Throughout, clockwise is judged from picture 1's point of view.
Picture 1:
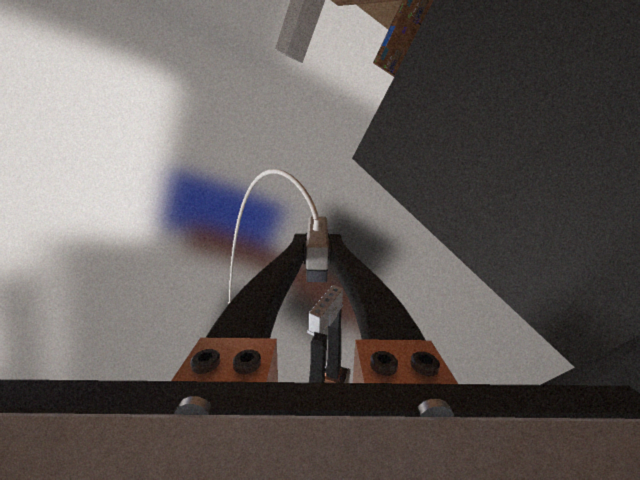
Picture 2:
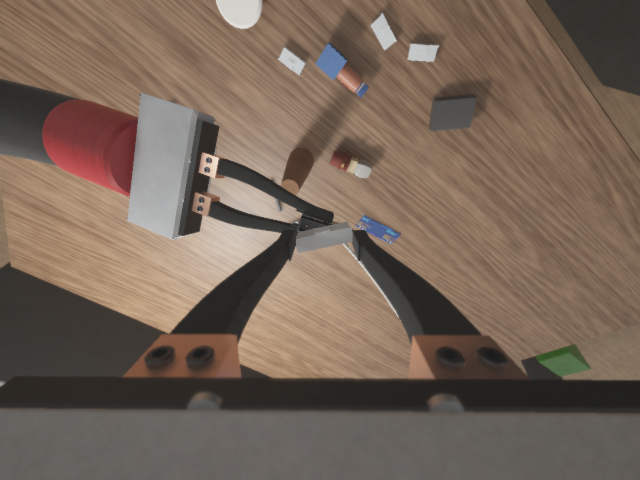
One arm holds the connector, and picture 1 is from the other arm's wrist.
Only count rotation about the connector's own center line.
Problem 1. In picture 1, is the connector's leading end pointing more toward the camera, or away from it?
Toward
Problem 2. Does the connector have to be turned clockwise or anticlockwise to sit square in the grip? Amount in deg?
Anticlockwise, 13°
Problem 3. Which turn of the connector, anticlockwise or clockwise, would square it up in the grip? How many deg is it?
Anticlockwise, 13°
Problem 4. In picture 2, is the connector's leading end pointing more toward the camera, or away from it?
Away
